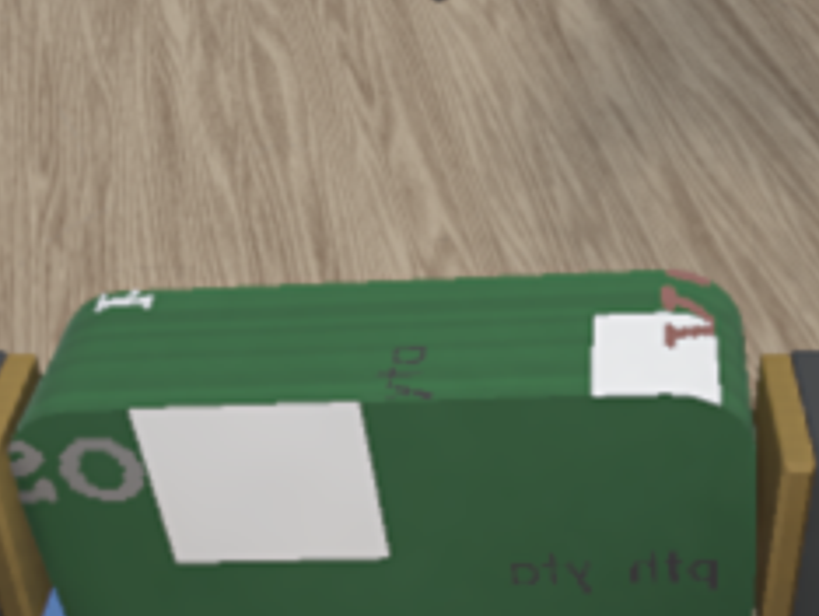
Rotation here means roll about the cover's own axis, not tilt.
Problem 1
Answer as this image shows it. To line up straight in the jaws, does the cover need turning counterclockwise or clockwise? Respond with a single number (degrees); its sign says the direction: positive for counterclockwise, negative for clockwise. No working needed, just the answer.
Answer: -5
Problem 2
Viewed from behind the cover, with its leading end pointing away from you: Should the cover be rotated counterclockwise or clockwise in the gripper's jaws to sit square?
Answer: clockwise
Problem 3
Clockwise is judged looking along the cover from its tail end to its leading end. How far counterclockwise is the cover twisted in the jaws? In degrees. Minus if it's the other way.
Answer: +5
